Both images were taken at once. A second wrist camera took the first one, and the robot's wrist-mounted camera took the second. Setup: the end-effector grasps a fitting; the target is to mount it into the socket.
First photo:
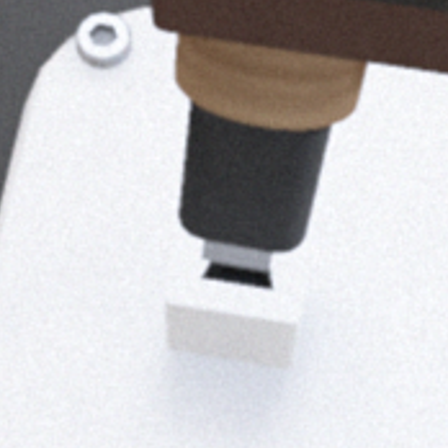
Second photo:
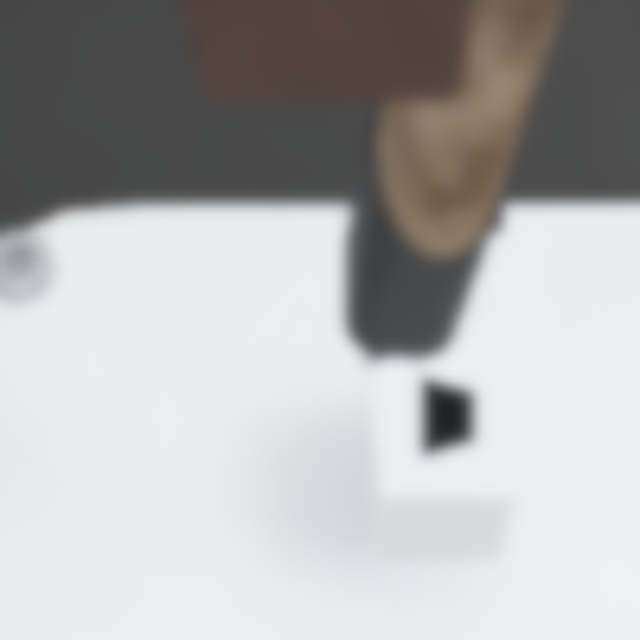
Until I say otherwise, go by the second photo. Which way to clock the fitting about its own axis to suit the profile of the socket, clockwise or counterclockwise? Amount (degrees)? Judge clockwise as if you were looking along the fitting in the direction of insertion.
0.0°

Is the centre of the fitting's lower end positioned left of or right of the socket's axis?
left

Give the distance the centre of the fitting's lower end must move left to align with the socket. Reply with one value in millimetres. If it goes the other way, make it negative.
-4

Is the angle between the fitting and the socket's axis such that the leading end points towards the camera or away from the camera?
away

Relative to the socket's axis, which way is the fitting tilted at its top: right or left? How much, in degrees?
6.4° right

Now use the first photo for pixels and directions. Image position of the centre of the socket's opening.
[240, 264]

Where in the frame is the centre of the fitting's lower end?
[237, 250]

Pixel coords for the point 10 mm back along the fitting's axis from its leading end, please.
[252, 164]

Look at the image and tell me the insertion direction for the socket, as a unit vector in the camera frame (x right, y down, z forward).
[0.00, 0.37, 0.93]

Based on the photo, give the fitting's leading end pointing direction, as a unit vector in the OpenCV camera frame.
[-0.06, 0.46, 0.89]

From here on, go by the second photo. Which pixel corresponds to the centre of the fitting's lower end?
[386, 330]

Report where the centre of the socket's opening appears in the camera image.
[447, 416]

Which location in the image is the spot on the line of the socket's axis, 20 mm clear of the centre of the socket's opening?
[469, 226]

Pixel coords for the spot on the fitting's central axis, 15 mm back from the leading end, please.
[429, 183]

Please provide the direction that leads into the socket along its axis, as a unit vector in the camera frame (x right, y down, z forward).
[0.00, 0.37, 0.93]

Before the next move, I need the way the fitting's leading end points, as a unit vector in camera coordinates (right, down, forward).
[-0.11, 0.33, 0.94]

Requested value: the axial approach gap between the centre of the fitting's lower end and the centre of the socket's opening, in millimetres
10

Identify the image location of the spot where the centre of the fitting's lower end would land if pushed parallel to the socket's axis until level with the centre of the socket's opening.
[382, 418]

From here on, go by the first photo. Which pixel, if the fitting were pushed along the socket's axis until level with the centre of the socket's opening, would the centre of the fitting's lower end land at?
[233, 311]
